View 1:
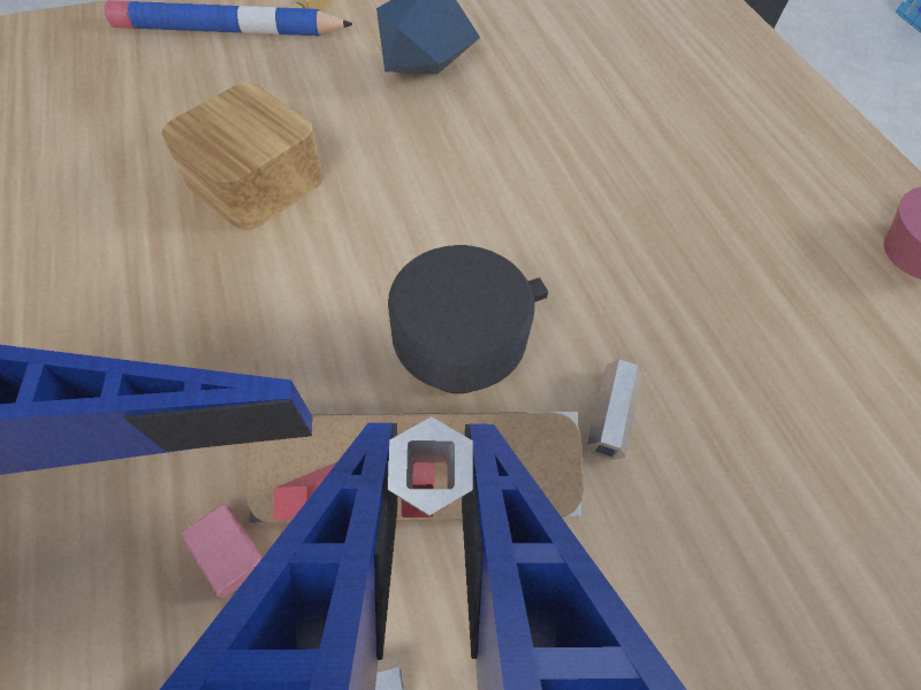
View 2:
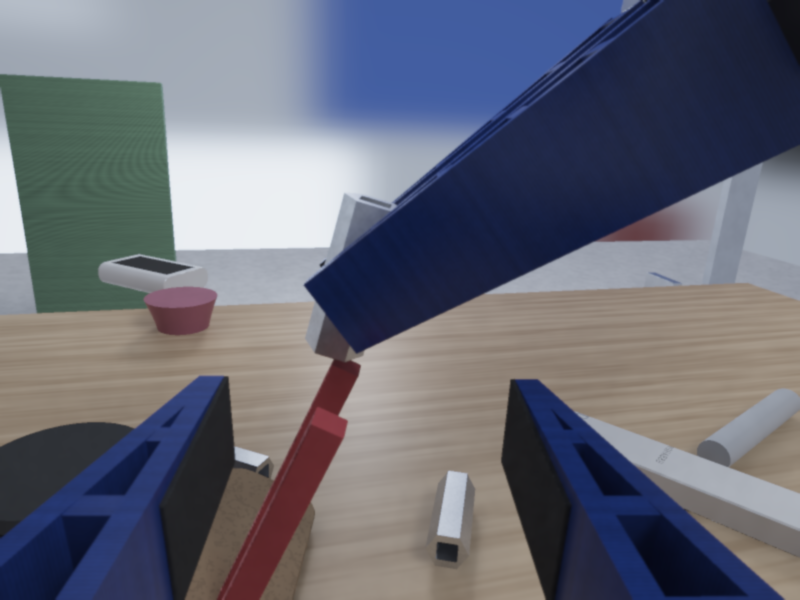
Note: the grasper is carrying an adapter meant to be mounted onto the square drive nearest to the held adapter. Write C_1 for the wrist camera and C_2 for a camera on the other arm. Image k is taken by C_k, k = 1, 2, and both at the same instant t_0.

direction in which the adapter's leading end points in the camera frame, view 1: [-0.05, 0.28, 0.96]
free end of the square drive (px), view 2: (347, 364)

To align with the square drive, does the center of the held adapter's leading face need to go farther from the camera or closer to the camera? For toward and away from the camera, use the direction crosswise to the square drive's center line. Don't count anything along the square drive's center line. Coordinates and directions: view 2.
closer

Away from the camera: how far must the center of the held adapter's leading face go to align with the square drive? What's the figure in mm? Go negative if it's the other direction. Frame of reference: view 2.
-2
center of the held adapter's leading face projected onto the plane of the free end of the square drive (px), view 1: (430, 479)

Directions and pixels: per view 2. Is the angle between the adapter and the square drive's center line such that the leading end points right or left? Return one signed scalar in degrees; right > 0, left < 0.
9.2
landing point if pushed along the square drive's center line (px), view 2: (331, 352)
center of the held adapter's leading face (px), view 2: (333, 348)
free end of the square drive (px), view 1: (417, 500)
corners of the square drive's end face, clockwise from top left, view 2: (336, 353), (361, 364), (358, 377), (331, 364)
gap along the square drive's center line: 1 mm
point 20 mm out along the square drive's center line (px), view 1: (413, 517)
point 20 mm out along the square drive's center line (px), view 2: (385, 287)
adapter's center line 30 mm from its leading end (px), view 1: (430, 467)
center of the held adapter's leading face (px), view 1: (430, 479)
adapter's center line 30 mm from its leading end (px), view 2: (370, 221)

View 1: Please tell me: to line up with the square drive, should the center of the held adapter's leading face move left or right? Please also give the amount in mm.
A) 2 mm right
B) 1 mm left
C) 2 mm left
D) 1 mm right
C

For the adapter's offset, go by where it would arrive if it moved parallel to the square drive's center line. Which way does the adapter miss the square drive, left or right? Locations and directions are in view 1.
right
